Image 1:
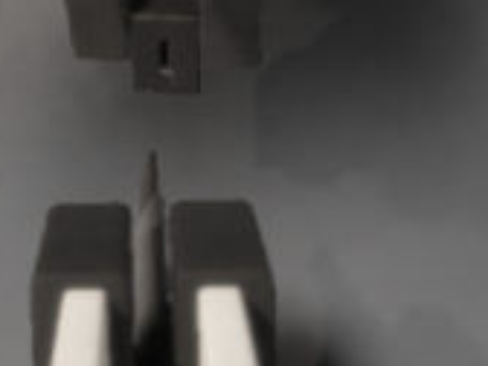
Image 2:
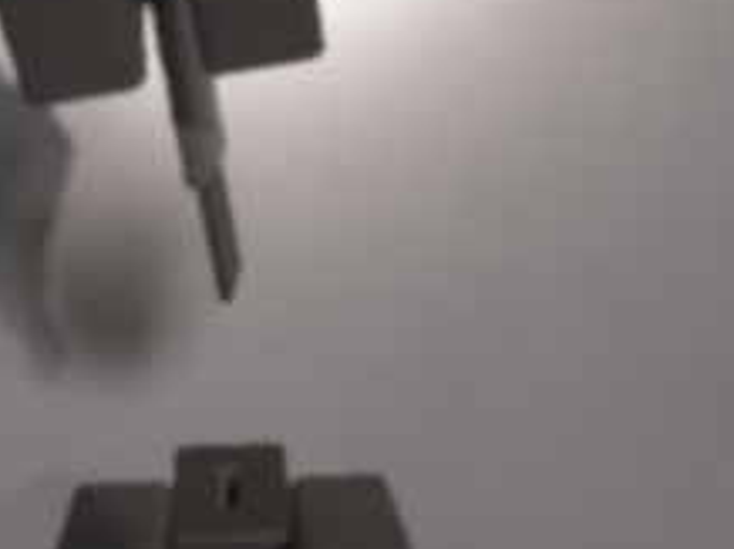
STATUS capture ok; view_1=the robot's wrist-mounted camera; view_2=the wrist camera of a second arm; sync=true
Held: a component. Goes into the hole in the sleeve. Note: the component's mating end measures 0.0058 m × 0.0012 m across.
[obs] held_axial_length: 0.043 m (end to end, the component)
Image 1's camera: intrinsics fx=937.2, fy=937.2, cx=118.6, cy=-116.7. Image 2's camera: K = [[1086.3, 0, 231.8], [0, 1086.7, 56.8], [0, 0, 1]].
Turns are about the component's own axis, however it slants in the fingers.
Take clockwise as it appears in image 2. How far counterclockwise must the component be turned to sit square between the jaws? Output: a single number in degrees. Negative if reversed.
14

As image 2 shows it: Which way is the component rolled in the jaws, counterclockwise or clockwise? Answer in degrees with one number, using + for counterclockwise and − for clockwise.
-14

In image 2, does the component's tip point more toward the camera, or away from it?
away

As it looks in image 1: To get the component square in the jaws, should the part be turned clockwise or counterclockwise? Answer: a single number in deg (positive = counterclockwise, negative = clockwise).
14
